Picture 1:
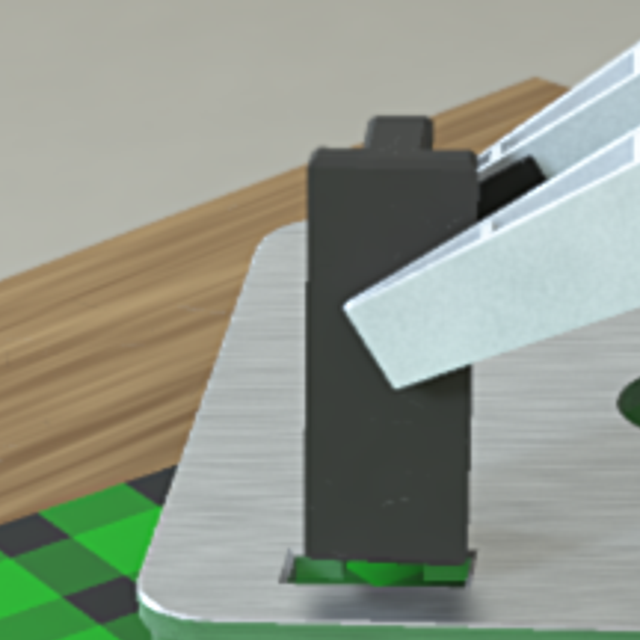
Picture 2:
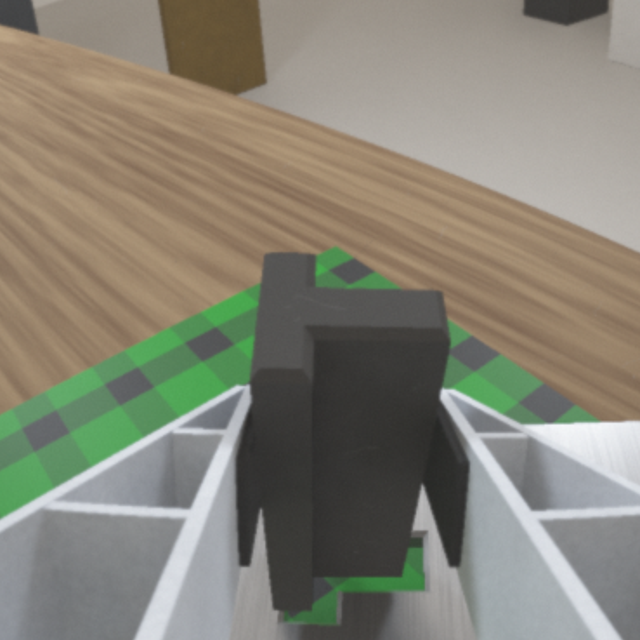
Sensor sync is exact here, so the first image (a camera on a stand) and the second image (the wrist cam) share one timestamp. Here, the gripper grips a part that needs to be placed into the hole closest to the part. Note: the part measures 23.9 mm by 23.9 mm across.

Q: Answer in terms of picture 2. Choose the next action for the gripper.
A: Swing the part's top 5° to the left and 4° away from the viewer, pivoting on its tip. Roll it 3° clockwise, as seen from its top. Shift the part 3.5 mm to the right. Then push it straight in.

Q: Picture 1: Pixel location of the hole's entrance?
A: [384, 541]

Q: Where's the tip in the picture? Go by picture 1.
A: [388, 535]

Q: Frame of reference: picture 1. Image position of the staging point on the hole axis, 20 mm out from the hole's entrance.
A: [377, 425]

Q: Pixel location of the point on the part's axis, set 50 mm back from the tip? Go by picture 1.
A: [394, 226]

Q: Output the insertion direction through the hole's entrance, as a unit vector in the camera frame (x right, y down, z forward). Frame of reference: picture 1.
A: [0.16, 0.90, 0.41]

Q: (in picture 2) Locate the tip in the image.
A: [338, 558]

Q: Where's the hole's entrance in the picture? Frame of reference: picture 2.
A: [356, 560]

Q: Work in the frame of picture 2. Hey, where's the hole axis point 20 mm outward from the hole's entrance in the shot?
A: [351, 500]

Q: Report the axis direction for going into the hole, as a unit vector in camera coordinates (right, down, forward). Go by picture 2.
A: [0.04, 0.77, 0.64]

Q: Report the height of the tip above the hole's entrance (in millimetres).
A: 2.9 mm

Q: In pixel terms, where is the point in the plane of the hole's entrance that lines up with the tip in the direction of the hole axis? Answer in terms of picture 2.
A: [338, 565]

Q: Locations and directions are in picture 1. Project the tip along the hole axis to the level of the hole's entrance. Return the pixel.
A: [389, 551]

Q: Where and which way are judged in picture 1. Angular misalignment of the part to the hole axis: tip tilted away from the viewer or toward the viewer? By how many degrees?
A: toward, 5°

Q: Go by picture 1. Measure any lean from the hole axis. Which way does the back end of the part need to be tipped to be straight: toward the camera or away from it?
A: The back end needs to be tipped toward the camera.

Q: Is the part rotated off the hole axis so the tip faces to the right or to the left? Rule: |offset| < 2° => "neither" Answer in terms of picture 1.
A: left

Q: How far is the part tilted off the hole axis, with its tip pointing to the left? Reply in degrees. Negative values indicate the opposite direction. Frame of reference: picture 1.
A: 4
